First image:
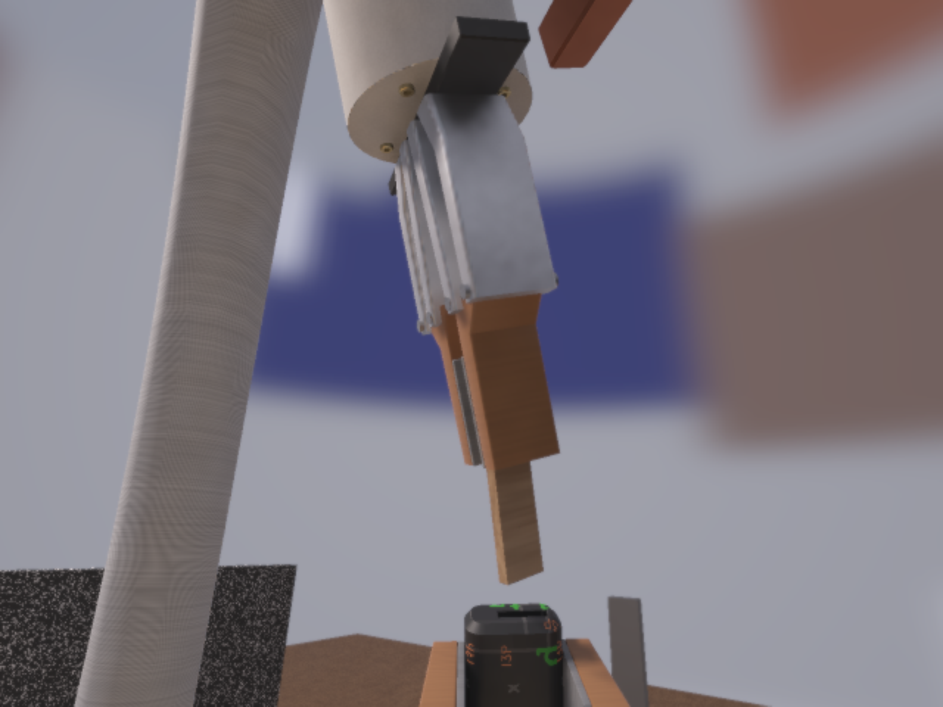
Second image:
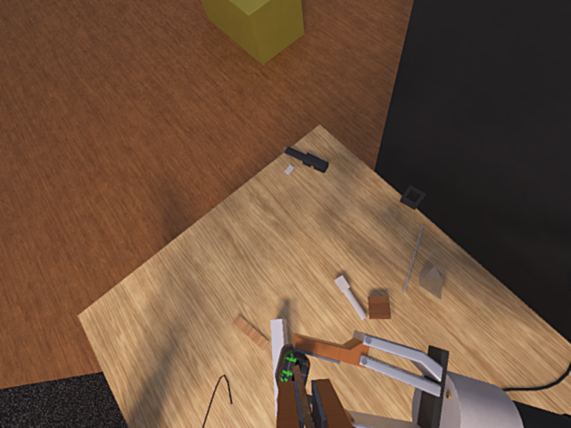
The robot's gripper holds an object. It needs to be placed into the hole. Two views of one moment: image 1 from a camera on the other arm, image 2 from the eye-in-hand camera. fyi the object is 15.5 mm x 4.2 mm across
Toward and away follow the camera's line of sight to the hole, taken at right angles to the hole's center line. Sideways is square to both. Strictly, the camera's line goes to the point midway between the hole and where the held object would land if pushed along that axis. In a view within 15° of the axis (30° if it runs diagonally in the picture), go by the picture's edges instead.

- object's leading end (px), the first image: [522, 577]
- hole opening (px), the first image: [522, 613]
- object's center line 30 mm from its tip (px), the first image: [510, 482]
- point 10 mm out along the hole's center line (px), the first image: [522, 581]
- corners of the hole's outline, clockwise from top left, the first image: [497, 610], [546, 609], [548, 615], [498, 617]
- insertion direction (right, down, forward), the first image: [0.01, 1.00, -0.07]
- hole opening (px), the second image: [296, 372]
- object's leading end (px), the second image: [298, 377]
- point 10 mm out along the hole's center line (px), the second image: [298, 376]
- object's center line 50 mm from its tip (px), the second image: [307, 414]
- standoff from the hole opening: 11.2 mm
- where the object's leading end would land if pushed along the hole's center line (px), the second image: [296, 372]
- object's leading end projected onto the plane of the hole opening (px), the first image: [522, 613]

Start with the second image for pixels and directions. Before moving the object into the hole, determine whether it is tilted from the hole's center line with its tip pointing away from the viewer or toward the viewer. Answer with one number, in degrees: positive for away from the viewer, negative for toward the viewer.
-3

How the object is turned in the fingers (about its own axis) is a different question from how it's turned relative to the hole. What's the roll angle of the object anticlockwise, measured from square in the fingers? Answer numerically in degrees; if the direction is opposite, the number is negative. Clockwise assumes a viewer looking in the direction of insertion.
+16

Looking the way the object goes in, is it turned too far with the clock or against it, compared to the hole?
Against it

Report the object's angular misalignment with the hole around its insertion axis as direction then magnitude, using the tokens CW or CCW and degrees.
CCW 34

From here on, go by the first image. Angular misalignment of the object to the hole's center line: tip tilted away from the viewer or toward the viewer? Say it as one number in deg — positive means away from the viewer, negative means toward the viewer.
-1
